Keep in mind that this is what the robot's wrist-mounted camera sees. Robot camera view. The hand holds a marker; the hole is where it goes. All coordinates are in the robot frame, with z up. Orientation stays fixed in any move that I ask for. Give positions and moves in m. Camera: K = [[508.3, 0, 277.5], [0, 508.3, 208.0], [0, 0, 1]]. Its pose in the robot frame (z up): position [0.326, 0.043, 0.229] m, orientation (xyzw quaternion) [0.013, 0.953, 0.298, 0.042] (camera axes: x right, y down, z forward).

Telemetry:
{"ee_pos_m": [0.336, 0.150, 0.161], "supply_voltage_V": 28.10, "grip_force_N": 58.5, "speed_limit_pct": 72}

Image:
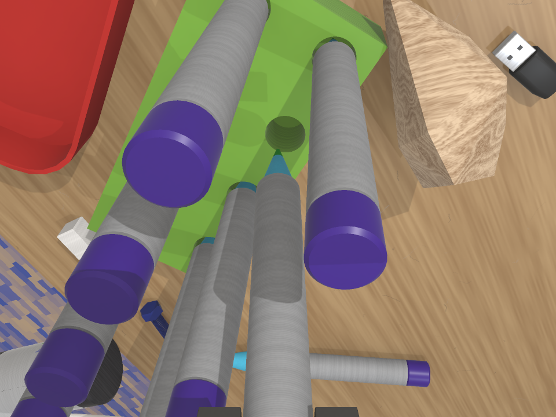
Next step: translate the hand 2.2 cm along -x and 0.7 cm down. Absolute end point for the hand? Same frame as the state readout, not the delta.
[0.314, 0.150, 0.154]
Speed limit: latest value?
72%
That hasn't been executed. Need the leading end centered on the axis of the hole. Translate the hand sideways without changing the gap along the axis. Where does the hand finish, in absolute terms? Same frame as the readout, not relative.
[0.333, 0.147, 0.161]
